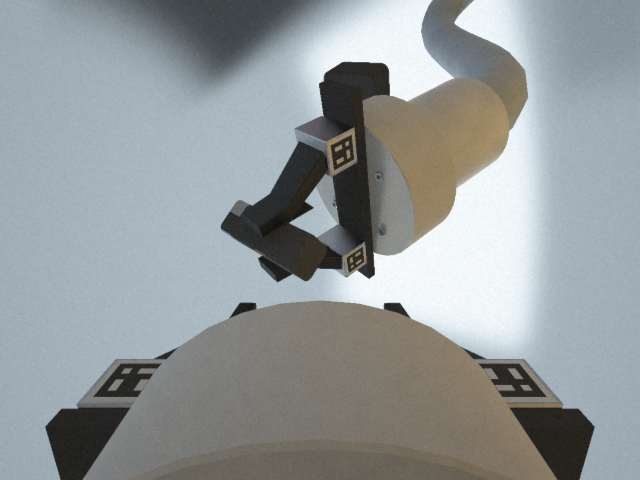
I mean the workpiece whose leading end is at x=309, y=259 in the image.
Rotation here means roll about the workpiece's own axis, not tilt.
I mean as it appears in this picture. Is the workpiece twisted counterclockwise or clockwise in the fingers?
Counterclockwise
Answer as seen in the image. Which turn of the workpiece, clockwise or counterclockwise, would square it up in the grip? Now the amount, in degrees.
Clockwise, 28 degrees
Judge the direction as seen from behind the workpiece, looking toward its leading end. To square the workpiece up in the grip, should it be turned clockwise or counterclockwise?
Counterclockwise
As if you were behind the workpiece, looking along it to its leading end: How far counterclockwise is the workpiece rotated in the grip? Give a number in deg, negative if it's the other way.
-28
